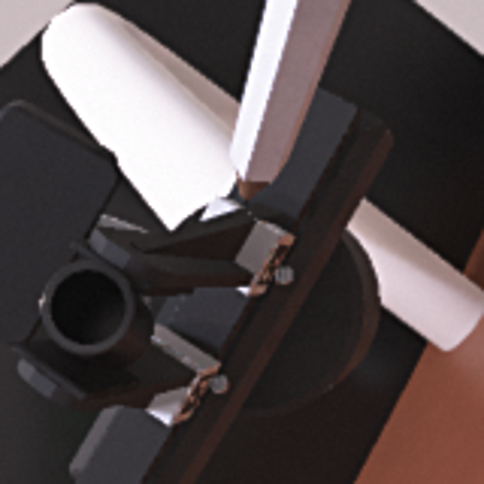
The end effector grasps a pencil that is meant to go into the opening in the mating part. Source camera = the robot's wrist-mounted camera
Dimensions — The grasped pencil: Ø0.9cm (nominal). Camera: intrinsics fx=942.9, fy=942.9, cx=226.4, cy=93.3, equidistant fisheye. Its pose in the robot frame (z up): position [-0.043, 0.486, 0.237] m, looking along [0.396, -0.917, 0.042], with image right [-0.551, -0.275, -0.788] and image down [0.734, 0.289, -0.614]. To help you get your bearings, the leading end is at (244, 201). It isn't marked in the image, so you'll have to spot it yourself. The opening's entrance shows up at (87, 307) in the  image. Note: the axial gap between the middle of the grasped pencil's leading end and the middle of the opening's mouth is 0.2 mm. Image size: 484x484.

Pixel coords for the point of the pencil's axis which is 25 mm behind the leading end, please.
(263, 143)
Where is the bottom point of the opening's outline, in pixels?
(86, 345)
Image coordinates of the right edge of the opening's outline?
(125, 307)
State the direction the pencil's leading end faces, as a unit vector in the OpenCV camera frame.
[-0.10, 0.45, 0.89]
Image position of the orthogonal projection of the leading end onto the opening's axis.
(87, 307)
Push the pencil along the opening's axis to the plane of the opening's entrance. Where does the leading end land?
(244, 202)
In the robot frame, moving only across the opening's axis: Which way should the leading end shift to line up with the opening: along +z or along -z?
+z
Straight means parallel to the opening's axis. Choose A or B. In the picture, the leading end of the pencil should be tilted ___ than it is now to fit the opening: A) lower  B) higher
B
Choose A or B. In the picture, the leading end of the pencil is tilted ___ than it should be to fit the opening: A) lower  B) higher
A
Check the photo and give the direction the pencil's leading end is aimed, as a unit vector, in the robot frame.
[0.73, -0.66, -0.16]
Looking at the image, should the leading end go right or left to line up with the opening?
Left
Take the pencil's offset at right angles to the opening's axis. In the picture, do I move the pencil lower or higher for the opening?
Move it lower in the picture.
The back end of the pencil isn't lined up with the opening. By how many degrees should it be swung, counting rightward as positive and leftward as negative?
-7°
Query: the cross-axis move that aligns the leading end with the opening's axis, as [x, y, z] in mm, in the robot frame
[25.2, 17.8, 10.0]
